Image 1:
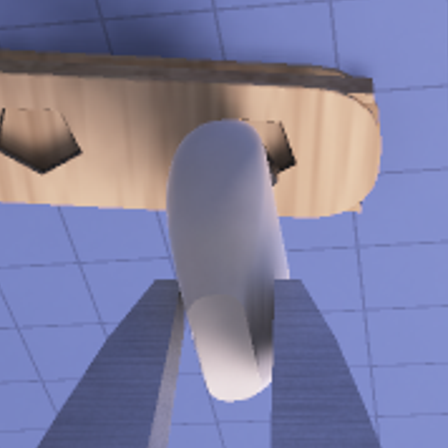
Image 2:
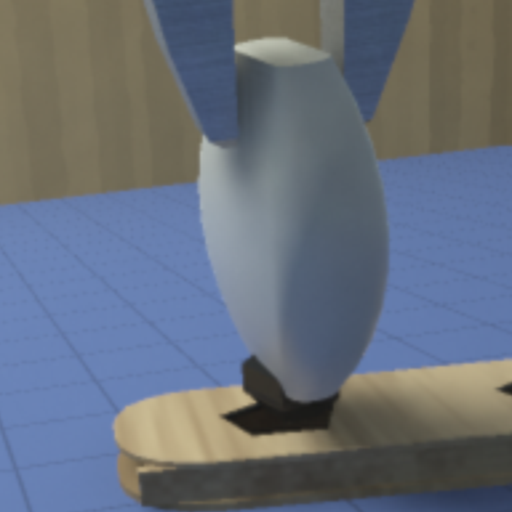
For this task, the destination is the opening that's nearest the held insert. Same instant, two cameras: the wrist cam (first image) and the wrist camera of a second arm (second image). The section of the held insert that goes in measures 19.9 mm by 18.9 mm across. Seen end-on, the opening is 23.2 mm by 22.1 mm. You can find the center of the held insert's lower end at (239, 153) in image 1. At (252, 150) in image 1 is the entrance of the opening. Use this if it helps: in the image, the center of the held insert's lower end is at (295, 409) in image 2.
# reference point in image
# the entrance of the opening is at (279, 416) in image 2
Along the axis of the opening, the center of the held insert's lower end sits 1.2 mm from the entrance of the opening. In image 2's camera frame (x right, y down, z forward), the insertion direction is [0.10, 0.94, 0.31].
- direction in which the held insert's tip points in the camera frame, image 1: [-0.02, -0.38, 0.93]
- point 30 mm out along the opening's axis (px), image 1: (242, 232)
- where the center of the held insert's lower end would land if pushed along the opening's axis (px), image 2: (295, 414)
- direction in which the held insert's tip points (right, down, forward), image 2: [0.14, 0.86, 0.49]
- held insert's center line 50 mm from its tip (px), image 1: (231, 271)
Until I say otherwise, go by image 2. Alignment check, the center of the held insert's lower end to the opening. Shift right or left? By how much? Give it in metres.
left, 0.0032 m
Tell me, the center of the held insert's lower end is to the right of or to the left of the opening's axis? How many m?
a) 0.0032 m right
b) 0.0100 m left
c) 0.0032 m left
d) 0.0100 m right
a
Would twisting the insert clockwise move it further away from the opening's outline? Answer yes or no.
No
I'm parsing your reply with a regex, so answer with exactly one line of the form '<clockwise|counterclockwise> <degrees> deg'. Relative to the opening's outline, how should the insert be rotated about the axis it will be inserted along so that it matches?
clockwise 11 deg
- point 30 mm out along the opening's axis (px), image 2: (274, 276)
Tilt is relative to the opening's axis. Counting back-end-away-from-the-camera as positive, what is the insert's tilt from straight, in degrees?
-11 degrees
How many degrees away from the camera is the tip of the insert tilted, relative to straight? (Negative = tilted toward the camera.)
11°
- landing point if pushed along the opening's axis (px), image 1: (240, 150)
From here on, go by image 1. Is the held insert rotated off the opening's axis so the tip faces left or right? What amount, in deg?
left, 2°
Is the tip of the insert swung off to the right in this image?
No.
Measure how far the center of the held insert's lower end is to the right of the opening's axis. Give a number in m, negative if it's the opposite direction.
-0.0032
